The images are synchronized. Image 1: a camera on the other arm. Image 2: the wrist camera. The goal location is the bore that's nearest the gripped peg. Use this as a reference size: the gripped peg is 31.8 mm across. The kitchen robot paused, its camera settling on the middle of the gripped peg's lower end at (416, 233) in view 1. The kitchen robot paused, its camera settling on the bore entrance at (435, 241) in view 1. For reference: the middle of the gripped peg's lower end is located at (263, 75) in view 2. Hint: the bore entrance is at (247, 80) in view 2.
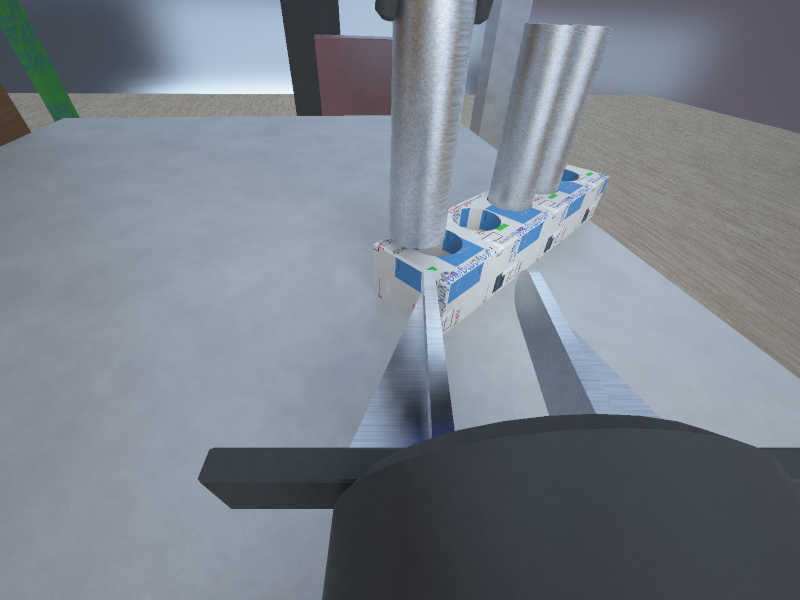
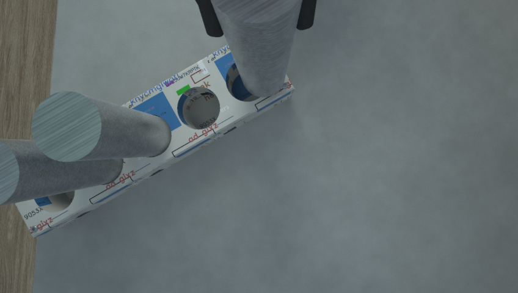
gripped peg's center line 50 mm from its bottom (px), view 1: (424, 140)
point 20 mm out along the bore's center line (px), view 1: (438, 209)
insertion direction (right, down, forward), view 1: [-0.04, 0.76, 0.65]
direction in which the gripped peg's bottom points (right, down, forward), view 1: [-0.04, 0.76, 0.65]
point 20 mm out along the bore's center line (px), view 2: (245, 74)
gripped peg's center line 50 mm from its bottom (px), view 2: (261, 56)
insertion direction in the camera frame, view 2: [0.02, 0.02, 1.00]
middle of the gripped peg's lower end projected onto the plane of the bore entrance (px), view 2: (263, 77)
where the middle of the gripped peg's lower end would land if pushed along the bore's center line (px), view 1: (416, 244)
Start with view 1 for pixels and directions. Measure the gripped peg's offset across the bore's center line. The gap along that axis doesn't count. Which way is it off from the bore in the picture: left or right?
Left
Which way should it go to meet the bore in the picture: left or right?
Right
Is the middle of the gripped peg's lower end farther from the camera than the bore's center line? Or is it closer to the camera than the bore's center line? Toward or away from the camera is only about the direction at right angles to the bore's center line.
closer
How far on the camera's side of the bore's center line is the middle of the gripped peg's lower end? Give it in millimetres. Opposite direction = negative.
+6.2
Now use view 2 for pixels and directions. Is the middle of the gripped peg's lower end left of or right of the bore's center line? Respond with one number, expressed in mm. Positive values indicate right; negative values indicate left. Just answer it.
+12.4
